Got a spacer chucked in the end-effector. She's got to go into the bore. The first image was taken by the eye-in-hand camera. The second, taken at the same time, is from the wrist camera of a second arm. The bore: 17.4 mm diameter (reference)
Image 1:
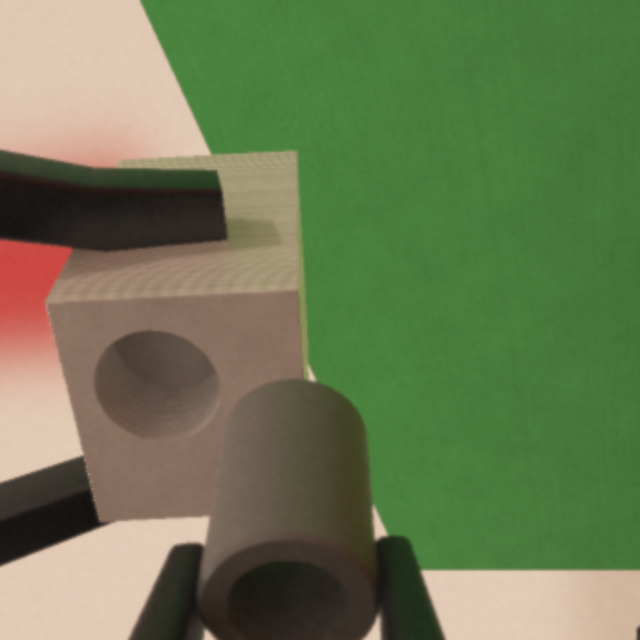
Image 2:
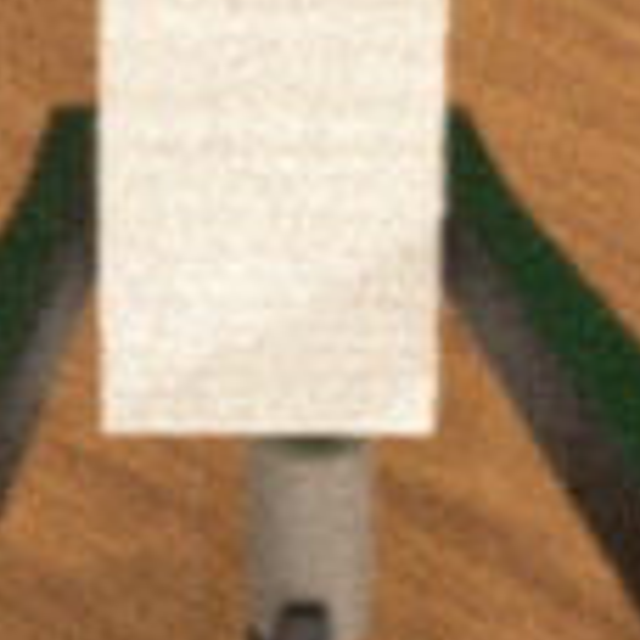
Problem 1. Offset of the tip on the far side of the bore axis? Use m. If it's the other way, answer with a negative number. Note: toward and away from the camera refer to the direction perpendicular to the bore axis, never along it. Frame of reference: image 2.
0.0196
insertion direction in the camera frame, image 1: [-0.03, -0.62, 0.79]
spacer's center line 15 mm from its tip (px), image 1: [292, 519]
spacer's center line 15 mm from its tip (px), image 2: [309, 521]
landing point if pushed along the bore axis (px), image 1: [295, 359]
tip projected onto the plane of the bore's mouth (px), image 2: [311, 274]
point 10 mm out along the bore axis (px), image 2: [299, 440]

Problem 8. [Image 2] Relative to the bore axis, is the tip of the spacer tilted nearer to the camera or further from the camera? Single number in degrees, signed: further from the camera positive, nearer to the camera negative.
1
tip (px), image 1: [295, 443]
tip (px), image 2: [309, 419]
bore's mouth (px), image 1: [157, 388]
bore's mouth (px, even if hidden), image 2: [300, 363]
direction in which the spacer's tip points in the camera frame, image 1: [-0.01, -0.61, 0.79]
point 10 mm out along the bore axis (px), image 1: [148, 426]

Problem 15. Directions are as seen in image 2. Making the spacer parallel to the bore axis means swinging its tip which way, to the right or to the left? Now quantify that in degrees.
1° right
